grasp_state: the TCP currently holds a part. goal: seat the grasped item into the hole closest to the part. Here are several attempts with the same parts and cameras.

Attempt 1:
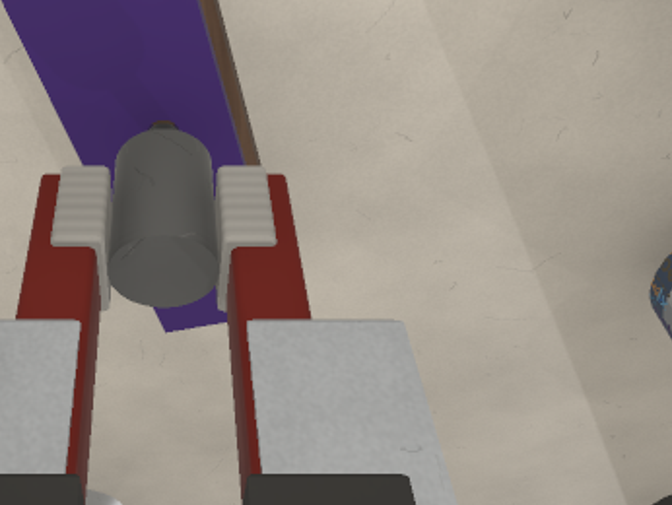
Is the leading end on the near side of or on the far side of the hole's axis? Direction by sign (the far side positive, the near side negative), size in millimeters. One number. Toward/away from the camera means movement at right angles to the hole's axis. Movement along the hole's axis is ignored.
0
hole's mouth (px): (163, 132)

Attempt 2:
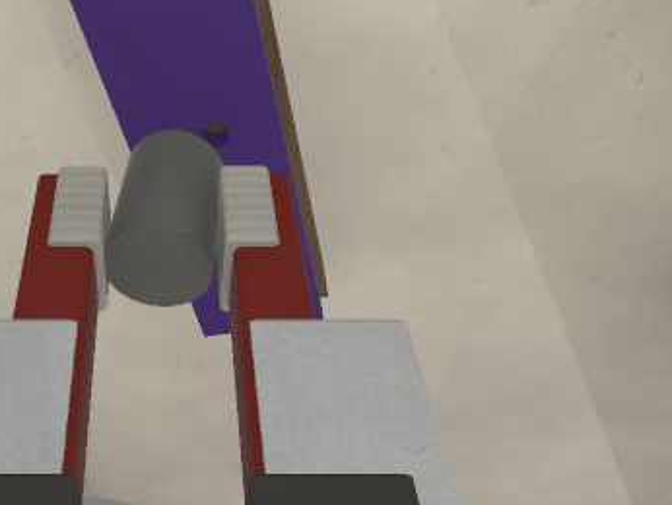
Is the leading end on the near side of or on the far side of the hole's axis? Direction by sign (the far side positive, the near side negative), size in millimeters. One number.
-3
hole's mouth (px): (215, 135)

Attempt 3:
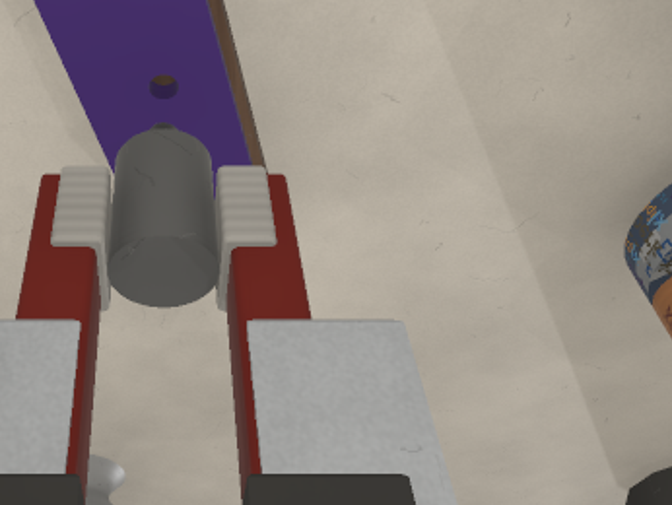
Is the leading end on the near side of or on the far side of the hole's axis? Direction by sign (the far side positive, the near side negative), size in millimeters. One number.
0
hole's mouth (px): (163, 87)
